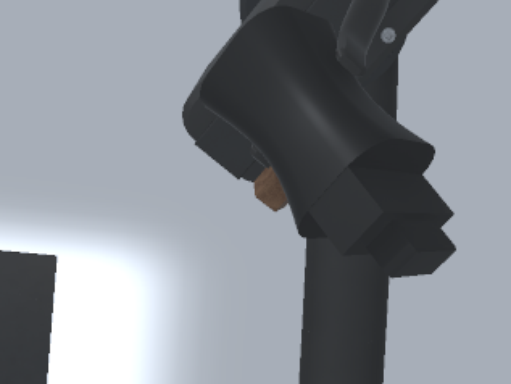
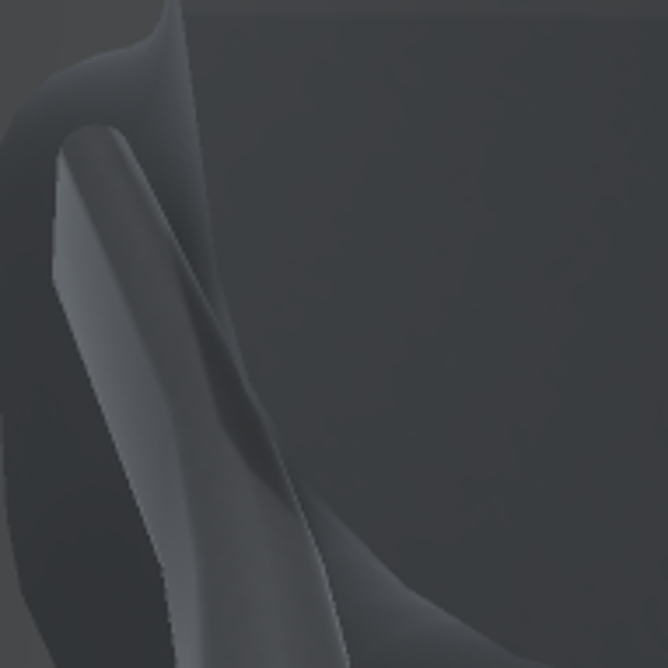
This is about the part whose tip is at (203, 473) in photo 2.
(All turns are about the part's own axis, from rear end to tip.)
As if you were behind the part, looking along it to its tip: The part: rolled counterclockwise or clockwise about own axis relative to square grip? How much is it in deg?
clockwise, 5 degrees
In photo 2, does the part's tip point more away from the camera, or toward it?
away
